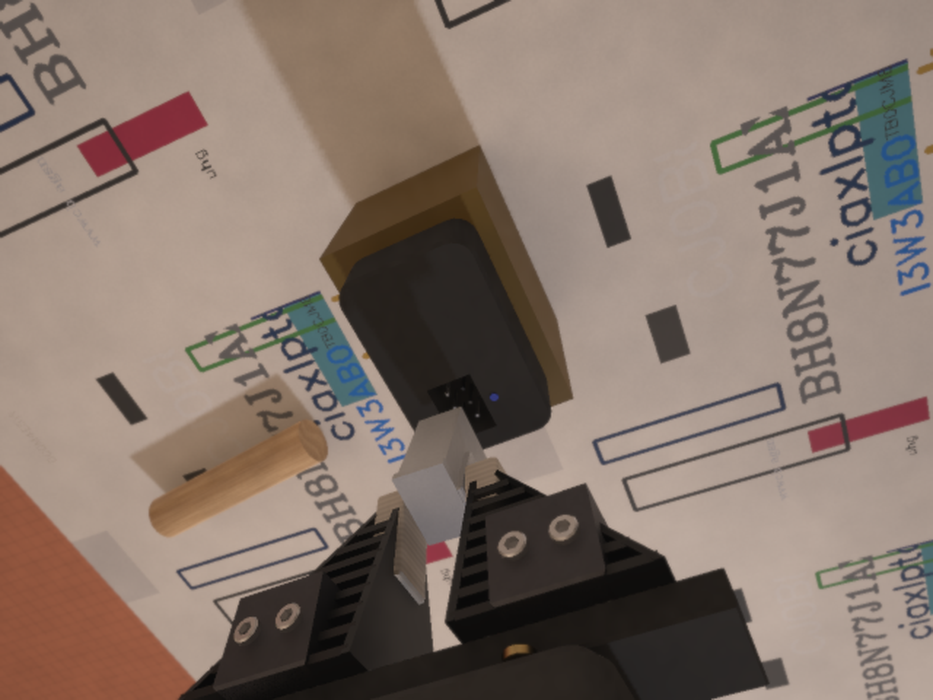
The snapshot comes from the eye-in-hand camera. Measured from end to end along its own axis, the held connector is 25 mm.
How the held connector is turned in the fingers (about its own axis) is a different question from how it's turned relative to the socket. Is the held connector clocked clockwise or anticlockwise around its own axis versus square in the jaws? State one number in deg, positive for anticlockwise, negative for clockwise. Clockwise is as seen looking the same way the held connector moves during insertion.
0
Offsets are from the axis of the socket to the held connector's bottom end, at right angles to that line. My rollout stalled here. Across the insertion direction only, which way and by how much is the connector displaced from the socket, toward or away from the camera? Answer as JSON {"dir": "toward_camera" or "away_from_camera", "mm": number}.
{"dir": "away_from_camera", "mm": 3.3}
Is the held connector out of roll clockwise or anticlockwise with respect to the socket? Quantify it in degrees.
0 degrees
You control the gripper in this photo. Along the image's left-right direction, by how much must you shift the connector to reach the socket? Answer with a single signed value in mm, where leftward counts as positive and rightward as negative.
-1.3 mm
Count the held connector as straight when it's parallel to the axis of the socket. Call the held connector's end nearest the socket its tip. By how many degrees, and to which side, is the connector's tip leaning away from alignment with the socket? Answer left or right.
6 degrees, right
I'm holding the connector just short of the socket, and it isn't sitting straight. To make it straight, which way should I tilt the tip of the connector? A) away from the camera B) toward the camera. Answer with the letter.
B
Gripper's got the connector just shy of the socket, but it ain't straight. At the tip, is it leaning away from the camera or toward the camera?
Away
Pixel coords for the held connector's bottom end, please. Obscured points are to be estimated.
[454, 440]
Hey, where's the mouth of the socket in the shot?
[462, 408]
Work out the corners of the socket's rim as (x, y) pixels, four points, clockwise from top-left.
[426, 390], [469, 374], [497, 425], [455, 441]
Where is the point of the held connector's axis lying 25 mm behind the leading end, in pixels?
[435, 505]
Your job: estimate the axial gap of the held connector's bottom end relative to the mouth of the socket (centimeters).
0.90 cm
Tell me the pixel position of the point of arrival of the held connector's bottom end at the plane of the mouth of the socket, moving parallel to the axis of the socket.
[456, 419]
